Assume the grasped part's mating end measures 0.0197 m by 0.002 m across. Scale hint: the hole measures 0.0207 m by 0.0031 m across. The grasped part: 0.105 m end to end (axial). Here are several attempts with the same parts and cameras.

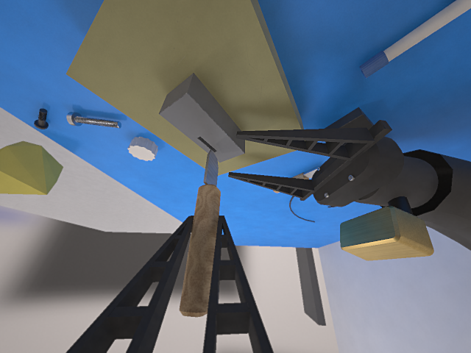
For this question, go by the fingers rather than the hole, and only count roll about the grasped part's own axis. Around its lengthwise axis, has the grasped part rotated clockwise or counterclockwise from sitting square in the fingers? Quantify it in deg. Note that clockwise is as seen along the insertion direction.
Counterclockwise, 17.7 deg
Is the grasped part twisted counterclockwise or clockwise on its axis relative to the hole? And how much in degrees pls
Clockwise, 18.5 deg
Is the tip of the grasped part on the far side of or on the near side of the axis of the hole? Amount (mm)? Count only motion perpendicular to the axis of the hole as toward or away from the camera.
Far side, 5.6 mm
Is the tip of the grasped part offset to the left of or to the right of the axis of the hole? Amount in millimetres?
Right, 6.3 mm
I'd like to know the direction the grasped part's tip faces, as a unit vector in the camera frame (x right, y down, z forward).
[0.02, -0.86, 0.51]

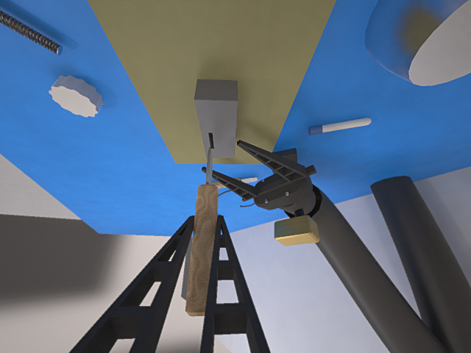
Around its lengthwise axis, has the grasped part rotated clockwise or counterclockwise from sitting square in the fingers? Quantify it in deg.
0.0 deg
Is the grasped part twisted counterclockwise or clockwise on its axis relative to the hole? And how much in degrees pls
0.0 deg
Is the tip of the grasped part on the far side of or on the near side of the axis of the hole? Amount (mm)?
0.0 mm
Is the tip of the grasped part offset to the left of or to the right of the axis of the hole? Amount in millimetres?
0.0 mm
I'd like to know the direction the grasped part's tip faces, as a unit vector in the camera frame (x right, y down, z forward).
[-0.02, -0.89, 0.46]

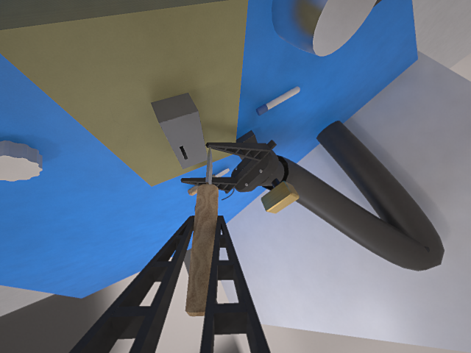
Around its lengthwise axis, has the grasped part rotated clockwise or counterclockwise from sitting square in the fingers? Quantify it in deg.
0.0 deg
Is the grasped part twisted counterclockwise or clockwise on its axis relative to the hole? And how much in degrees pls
0.0 deg
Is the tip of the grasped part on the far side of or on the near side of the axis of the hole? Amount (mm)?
Near side, 10.7 mm
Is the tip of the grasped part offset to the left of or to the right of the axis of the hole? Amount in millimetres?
Right, 21.5 mm
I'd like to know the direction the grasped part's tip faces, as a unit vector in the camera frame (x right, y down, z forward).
[-0.02, -0.89, 0.46]

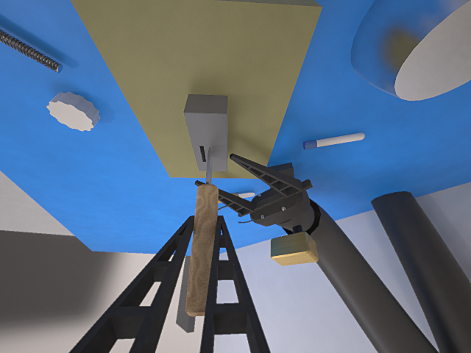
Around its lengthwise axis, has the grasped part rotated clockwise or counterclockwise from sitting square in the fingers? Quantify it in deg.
0.0 deg
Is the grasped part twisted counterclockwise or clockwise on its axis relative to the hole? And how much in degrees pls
0.0 deg
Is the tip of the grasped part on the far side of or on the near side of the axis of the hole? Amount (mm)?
Near side, 5.8 mm
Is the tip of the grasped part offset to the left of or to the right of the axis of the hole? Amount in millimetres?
Right, 6.1 mm
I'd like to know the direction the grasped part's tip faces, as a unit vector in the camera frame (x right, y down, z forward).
[-0.02, -0.89, 0.46]

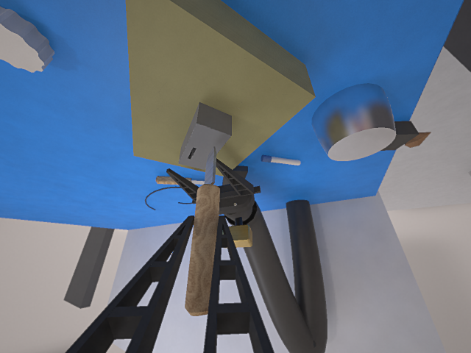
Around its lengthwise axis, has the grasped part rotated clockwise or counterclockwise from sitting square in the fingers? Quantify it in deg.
Clockwise, 24.8 deg
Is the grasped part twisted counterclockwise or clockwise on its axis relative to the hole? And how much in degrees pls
Counterclockwise, 1.6 deg
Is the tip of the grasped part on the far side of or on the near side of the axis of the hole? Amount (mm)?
Near side, 20.8 mm
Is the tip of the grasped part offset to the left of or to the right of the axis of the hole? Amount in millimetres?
Right, 16.6 mm
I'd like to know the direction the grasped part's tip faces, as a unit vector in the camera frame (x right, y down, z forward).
[0.00, -0.90, 0.43]

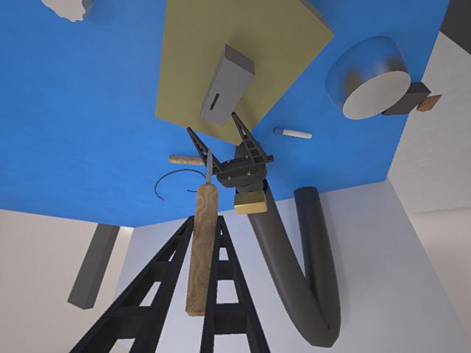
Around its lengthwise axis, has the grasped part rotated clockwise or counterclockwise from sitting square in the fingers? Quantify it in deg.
0.0 deg
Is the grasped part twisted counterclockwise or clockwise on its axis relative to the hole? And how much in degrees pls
Counterclockwise, 25.5 deg
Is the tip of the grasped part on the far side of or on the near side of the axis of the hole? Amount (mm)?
Far side, 2.9 mm
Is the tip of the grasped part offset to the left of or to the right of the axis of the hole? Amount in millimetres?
Right, 1.0 mm
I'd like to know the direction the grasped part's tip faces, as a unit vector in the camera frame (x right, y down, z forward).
[-0.02, -0.89, 0.46]

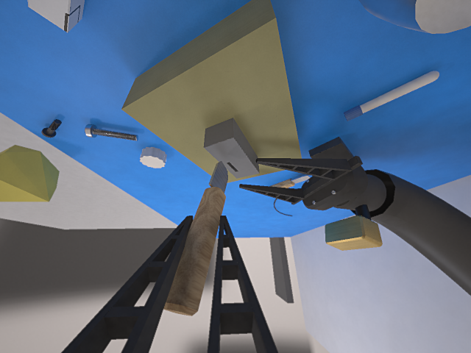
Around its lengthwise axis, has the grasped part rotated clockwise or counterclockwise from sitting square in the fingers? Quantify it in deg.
Counterclockwise, 26.4 deg
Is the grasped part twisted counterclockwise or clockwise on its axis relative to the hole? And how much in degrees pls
0.0 deg
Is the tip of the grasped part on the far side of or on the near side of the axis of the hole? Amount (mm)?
Near side, 14.8 mm
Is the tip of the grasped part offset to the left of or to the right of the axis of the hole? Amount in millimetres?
Left, 8.4 mm
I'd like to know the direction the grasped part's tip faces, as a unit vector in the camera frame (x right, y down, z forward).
[0.15, -0.68, 0.72]

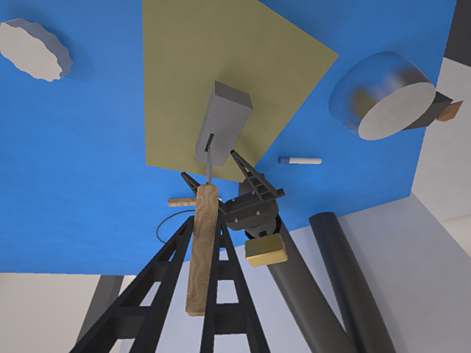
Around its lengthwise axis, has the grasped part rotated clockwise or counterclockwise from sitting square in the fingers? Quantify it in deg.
0.0 deg
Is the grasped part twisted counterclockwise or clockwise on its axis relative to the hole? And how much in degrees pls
Counterclockwise, 21.0 deg
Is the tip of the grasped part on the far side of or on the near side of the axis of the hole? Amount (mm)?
Far side, 3.1 mm
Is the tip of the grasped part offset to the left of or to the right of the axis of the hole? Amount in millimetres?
Right, 1.6 mm
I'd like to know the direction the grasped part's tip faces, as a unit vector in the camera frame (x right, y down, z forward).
[-0.02, -0.89, 0.46]
